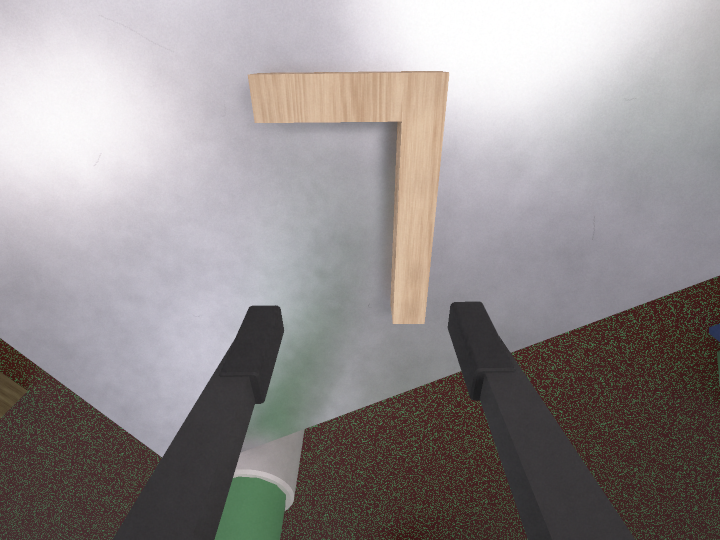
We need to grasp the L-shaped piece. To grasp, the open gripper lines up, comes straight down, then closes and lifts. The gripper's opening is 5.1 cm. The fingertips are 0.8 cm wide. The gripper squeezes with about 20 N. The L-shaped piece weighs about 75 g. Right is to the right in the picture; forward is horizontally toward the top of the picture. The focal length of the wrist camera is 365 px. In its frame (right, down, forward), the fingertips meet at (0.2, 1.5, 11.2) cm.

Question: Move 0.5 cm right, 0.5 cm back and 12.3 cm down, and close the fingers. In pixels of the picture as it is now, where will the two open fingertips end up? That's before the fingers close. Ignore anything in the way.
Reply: (329, 200) and (413, 198)

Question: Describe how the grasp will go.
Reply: A finger hits the L-shaped piece on the way in.
